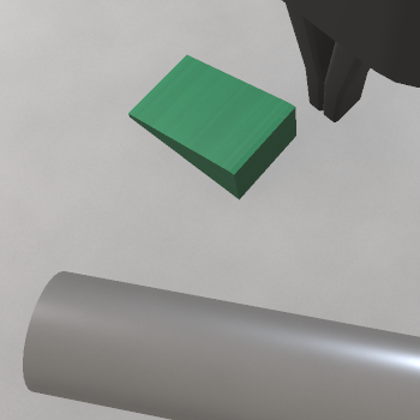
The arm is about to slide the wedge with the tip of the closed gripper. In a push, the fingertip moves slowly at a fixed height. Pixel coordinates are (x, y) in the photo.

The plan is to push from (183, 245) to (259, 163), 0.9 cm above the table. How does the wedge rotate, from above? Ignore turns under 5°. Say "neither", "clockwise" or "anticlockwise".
anticlockwise
